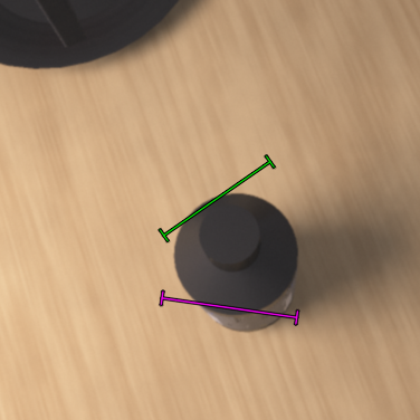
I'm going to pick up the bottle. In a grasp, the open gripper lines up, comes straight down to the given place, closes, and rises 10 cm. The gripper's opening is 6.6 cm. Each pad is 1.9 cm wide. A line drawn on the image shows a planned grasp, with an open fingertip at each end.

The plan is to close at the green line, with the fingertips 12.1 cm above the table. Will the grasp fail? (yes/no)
yes
